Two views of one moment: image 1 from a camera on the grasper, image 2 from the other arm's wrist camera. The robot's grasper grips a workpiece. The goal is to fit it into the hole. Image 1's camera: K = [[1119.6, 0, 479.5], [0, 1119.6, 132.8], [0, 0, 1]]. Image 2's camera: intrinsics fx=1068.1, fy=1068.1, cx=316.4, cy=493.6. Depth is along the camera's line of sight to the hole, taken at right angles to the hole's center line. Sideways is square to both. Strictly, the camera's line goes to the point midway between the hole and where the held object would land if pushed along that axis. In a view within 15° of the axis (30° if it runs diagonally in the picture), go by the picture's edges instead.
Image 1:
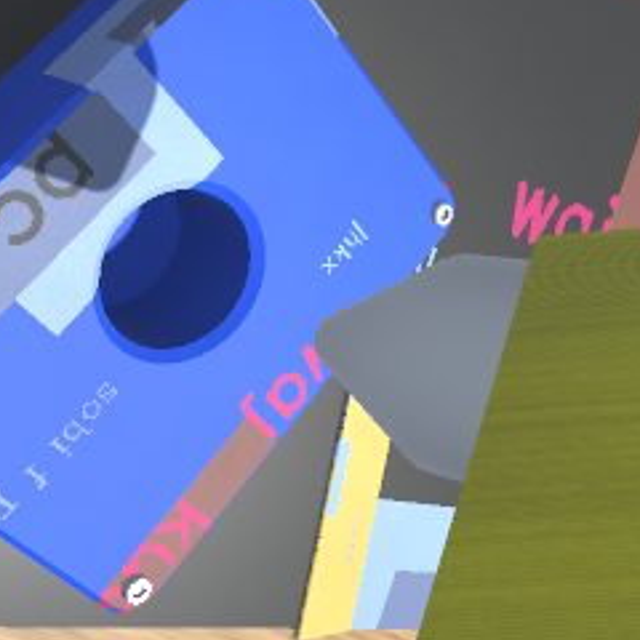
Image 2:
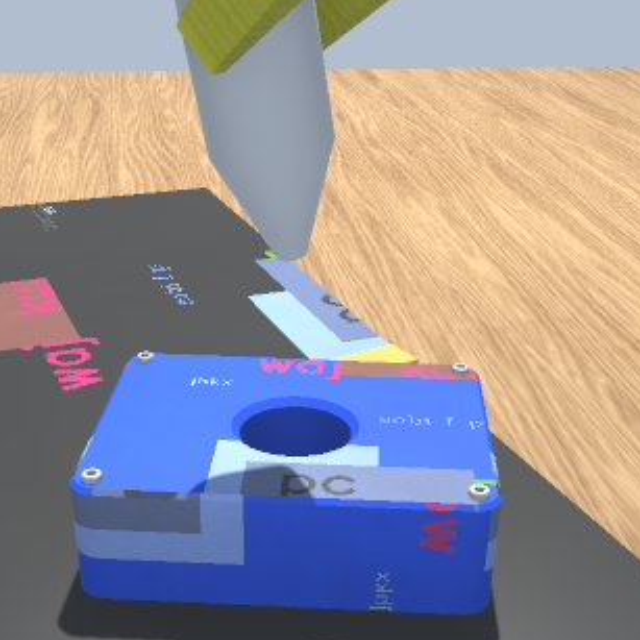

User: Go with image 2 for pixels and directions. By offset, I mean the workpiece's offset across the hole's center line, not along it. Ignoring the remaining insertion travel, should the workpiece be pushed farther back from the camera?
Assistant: Yes.
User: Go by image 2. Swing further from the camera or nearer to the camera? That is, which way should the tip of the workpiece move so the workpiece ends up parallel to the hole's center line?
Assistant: nearer
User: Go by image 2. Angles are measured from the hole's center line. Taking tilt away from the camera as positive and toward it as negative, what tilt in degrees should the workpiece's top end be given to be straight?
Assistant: +2.1°
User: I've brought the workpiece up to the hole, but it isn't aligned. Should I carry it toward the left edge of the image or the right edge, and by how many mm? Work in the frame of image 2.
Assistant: The right edge, 1 mm
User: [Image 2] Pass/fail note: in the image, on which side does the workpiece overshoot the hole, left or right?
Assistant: Left
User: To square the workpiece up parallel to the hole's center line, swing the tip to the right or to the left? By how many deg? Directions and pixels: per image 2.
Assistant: left, 10.4°
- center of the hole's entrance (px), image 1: [183, 272]
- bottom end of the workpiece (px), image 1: [332, 338]
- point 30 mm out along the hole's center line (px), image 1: [278, 322]
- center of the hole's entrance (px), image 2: [295, 425]
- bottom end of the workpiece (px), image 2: [291, 255]
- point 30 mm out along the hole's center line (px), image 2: [296, 313]
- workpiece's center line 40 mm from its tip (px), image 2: [258, 74]
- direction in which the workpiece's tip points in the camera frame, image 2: [0.16, 0.82, 0.55]
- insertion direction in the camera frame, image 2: [-0.02, 0.85, 0.52]
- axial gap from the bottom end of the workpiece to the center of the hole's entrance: 45 mm
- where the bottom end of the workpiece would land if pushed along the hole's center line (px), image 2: [290, 428]
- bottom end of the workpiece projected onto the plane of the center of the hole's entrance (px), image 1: [182, 261]
